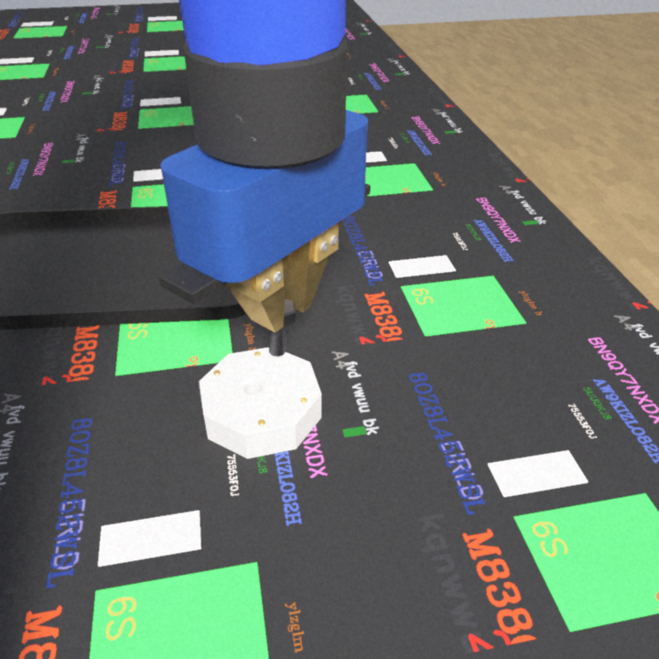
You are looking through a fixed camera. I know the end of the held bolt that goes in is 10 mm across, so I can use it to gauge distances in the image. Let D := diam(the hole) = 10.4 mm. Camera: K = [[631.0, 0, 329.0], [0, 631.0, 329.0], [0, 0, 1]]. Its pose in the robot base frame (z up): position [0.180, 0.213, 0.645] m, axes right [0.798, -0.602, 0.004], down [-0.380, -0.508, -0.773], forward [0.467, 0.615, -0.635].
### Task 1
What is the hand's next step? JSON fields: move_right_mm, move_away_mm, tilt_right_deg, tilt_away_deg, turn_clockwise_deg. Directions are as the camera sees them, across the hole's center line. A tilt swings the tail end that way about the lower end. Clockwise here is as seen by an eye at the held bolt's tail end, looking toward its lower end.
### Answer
{"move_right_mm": -15.3, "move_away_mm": -14.7, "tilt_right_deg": -6, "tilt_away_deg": 0, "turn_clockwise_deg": 0}

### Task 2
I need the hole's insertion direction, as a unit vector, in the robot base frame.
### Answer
[0.00, 0.00, -1.00]

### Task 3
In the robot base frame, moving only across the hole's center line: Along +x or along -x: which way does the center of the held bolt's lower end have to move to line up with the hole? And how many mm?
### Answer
20.5 mm -x

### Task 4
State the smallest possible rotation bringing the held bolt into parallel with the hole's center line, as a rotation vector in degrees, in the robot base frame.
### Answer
[-4, -5, 0]

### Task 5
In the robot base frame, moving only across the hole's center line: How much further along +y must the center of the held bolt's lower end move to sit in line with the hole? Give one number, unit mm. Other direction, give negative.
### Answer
-5.4

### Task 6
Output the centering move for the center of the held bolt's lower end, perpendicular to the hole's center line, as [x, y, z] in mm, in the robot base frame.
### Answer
[-20.5, -5.4, 0.0]

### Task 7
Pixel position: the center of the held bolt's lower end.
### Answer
[277, 351]

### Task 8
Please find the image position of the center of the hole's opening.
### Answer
[252, 386]

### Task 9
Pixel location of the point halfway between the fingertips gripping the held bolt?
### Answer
[281, 314]

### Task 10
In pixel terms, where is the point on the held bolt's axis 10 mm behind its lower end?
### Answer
[278, 338]

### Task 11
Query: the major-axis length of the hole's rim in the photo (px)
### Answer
19

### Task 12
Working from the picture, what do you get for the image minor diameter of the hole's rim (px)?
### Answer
13

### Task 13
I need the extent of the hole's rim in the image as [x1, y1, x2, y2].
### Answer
[243, 380, 262, 393]

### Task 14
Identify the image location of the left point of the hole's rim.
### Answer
[243, 387]

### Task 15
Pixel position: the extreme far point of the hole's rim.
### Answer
[252, 380]

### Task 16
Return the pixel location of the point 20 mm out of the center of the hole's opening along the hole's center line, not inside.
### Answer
[250, 360]

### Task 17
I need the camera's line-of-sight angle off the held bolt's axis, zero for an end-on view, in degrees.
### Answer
49

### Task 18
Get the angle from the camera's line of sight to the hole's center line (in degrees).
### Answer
46

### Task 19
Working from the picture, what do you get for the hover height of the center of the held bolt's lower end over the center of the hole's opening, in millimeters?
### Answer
11.5

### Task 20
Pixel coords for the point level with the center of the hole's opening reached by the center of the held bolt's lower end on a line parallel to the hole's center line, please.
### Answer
[277, 366]
